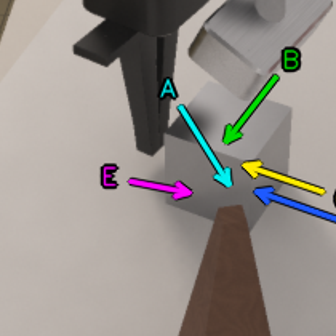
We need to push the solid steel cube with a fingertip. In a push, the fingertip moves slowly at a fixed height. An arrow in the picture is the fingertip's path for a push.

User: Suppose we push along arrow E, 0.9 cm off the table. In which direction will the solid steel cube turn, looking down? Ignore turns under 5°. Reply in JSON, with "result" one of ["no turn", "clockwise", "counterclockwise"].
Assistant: {"result": "counterclockwise"}
